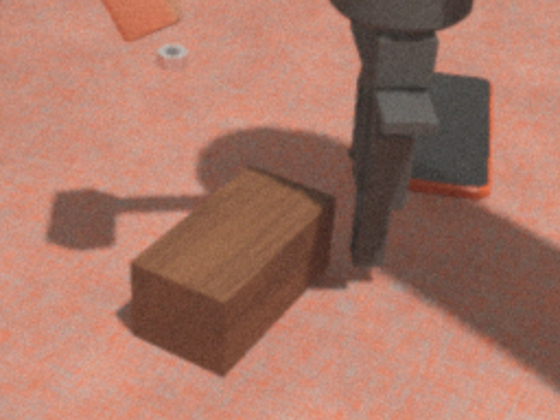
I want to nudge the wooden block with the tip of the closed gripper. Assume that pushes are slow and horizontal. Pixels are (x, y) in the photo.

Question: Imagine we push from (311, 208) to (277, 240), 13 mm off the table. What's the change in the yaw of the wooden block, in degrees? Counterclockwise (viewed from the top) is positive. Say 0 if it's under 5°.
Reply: 0
